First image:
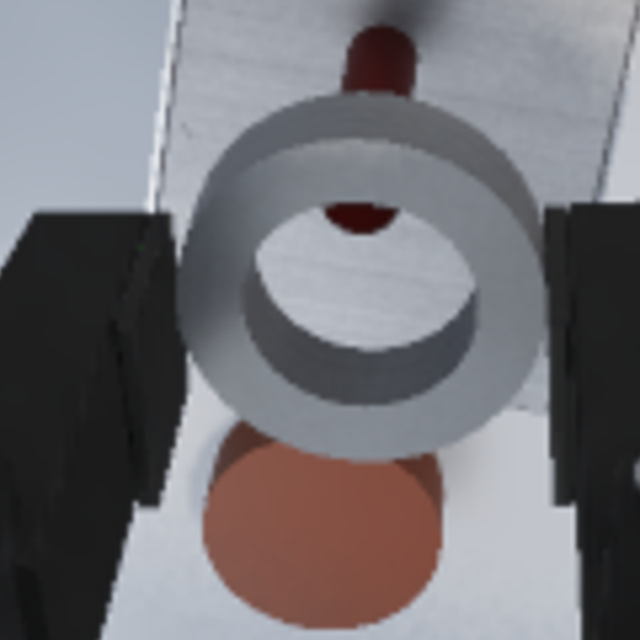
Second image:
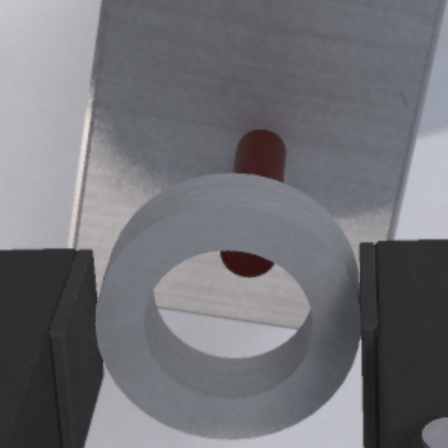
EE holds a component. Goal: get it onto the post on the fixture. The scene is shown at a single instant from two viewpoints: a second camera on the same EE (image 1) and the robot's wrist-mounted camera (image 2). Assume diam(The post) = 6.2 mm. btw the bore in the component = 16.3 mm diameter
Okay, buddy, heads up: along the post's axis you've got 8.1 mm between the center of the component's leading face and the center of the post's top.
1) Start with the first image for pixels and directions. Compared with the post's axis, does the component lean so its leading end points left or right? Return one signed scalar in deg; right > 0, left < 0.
0
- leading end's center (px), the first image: (367, 252)
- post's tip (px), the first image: (360, 199)
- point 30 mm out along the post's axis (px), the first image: (328, 416)
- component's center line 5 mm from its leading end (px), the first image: (362, 287)
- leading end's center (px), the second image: (233, 287)
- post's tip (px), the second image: (249, 252)
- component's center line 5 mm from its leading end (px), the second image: (230, 311)
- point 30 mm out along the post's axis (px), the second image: (229, 408)
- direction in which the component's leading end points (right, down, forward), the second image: [-0.05, -0.34, 0.94]
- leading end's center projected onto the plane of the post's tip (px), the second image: (238, 251)
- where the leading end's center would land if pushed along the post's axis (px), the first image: (374, 200)

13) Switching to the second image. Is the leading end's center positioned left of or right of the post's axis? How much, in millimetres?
left, 1.1 mm

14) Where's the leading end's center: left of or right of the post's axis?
left
